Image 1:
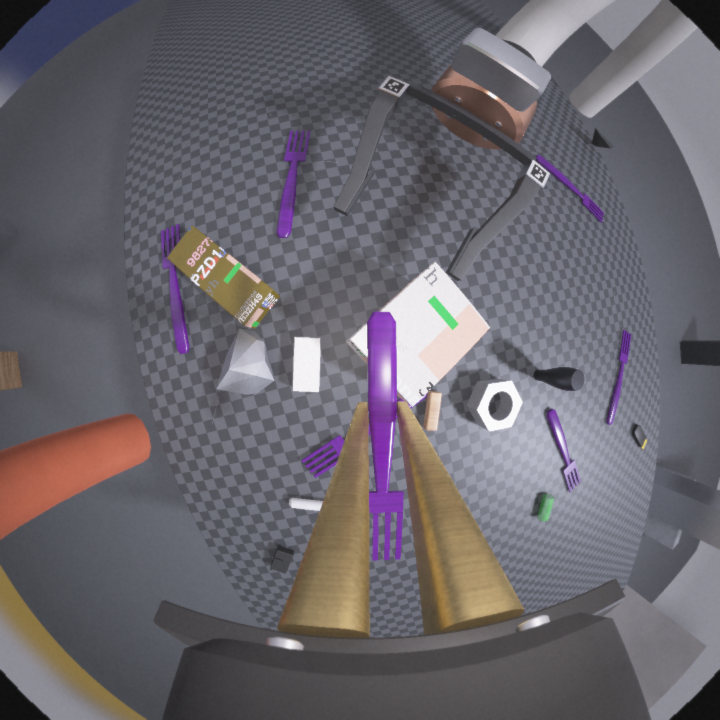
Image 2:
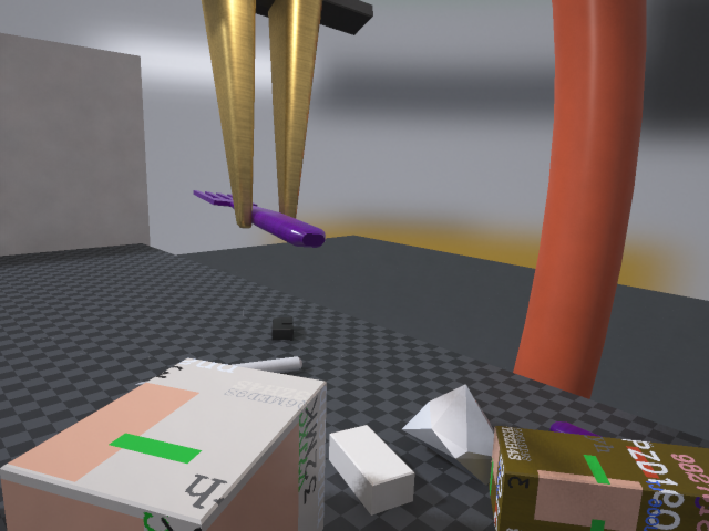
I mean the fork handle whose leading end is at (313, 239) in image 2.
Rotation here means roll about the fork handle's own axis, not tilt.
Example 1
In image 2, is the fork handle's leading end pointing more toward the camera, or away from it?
Toward
